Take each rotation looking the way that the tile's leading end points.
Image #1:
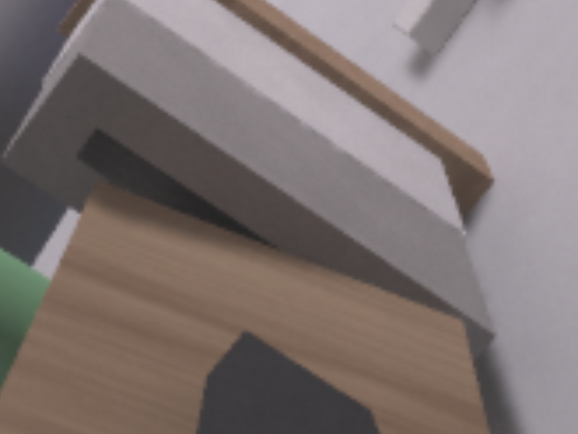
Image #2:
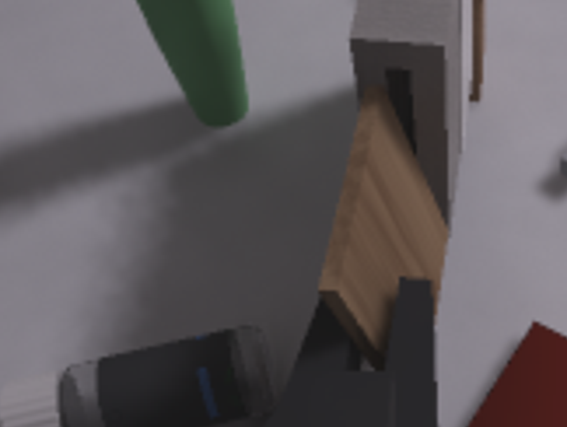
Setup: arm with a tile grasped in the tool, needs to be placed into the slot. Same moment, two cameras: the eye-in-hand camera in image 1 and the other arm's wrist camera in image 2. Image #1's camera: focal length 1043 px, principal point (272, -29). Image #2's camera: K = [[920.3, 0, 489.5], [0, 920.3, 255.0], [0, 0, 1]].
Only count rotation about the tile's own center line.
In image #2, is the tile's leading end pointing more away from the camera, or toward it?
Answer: away
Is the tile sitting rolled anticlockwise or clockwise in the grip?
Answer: anticlockwise
